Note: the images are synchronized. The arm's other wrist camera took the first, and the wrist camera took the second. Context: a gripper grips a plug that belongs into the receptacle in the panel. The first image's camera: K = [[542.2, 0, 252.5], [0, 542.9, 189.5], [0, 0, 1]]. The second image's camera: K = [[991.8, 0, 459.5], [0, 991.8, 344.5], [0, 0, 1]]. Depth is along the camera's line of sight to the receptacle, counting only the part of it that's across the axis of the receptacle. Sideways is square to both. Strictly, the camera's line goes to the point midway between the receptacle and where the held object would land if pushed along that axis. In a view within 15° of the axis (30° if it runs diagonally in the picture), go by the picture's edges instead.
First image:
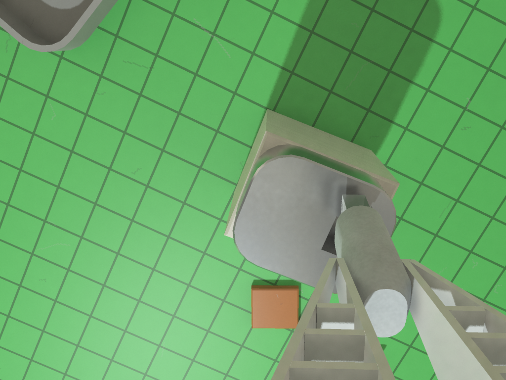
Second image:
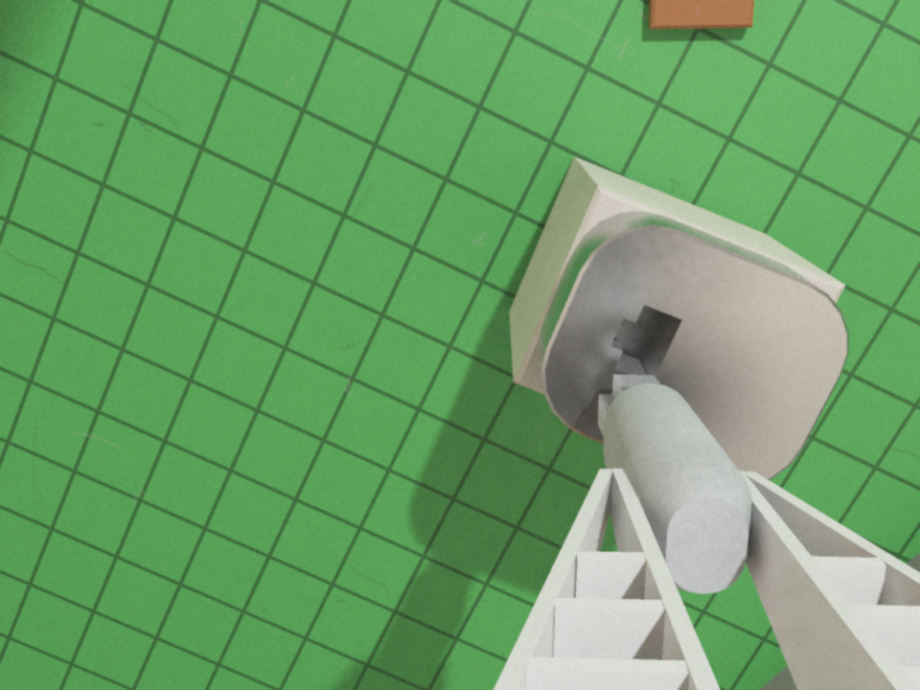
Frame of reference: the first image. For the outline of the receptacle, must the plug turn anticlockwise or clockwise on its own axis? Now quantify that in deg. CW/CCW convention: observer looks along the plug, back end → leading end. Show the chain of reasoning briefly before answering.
Across its leading end, its midline runs from (337, 212) to (367, 213)
Matched to the receptacle, that would run from (338, 207) to (365, 217)
So it's rolled about 21° anticlockwise
Final answer: clockwise, 21°
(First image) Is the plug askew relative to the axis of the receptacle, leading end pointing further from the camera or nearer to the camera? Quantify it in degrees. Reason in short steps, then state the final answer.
If it were straight, the plug would be seen about 20° from end-on
It's seen about 23° from end-on
Its back end leans 23 - 20 = 3° further from the camera, so its leading end points nearer to the camera
Final answer: nearer, 3°
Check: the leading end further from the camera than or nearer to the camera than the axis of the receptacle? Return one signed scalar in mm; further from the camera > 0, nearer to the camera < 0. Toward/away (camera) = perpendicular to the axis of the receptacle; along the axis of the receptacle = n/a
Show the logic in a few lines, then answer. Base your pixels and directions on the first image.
The first image: leading end at (352, 212), receptacle at (338, 236)
The second image: leading end at (631, 408), receptacle at (648, 344)
Let g be the gap along the axis, d the offset away from the first image's camera, and s the offset to the right in the first image
s ≈ 6.3 mm
In the first image it looks -5.7 mm out along the axis: 0.37 g + 0.93 d - 0.05 s = -5.7
In the second image it looks 8.1 mm out along the axis: 0.31 g - 0.94 d - 0.12 s = 8.1
Solving: g = 5.0 mm, d = -7.8 mm
Final answer: -7.8
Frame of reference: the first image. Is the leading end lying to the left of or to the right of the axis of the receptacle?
right
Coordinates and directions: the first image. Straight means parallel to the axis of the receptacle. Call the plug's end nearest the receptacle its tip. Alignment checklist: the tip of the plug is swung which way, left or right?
right
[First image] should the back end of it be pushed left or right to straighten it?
right
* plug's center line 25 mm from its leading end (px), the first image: (364, 249)
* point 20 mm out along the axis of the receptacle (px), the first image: (347, 262)
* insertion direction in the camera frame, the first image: [0.03, -0.27, 0.96]
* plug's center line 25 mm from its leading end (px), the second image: (658, 458)
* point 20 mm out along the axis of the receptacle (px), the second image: (668, 381)
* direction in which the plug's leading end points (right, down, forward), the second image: [0.02, -0.21, 0.98]
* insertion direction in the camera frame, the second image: [0.03, -0.27, 0.96]
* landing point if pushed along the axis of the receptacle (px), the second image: (627, 399)
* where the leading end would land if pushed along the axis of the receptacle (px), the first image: (349, 207)
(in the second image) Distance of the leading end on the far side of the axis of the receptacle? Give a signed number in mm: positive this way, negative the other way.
7.4
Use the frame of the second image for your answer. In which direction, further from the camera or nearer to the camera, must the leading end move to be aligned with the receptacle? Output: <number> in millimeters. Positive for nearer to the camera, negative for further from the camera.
7.4
